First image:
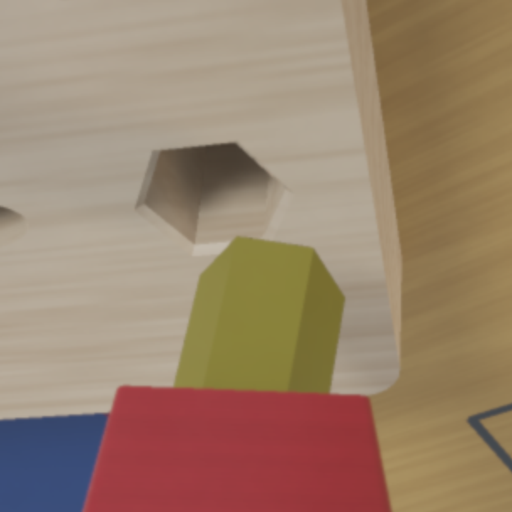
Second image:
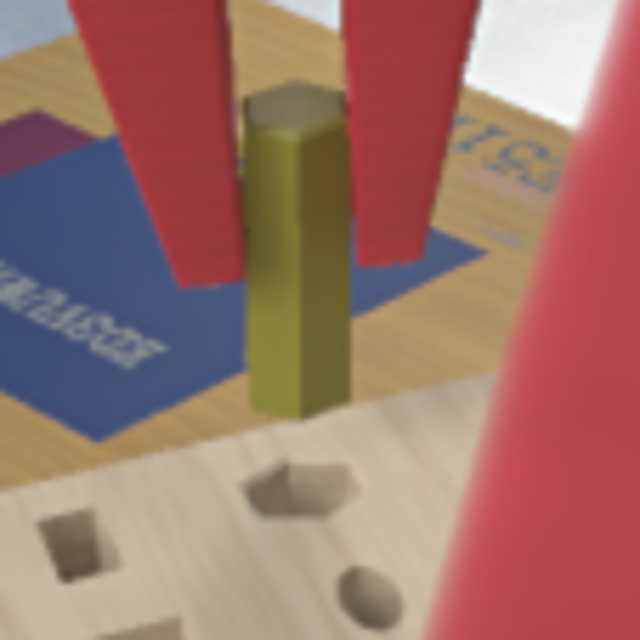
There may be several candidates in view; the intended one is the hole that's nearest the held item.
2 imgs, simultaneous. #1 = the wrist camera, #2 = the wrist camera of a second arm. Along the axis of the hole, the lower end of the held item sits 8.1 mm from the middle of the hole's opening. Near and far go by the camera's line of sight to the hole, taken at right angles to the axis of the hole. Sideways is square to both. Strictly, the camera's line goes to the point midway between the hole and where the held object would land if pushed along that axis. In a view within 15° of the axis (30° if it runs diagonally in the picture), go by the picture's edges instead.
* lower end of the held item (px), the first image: [273, 280]
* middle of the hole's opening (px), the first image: [213, 202]
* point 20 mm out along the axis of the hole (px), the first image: [188, 396]
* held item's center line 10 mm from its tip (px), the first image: [253, 381]
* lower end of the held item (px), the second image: [299, 393]
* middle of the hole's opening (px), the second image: [305, 486]
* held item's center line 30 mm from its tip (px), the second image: [296, 156]
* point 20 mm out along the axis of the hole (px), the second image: [297, 322]
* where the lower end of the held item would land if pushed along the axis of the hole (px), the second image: [302, 457]
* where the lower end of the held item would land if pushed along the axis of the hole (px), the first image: [279, 207]
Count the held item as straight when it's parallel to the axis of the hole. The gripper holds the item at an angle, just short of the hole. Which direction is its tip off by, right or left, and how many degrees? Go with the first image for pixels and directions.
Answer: Right, 5 degrees
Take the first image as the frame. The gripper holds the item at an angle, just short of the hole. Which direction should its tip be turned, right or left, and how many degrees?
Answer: Left, 5 degrees
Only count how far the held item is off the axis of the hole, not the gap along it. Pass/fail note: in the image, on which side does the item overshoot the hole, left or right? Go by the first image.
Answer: Right
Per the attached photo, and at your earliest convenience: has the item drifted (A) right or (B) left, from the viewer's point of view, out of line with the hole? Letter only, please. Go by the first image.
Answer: A
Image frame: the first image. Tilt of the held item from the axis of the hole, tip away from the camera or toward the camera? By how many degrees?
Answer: toward, 2 degrees
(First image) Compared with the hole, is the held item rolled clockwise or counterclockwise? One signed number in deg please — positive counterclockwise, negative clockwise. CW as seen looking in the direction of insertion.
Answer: -14
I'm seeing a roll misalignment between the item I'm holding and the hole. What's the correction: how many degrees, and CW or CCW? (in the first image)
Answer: 14° CCW
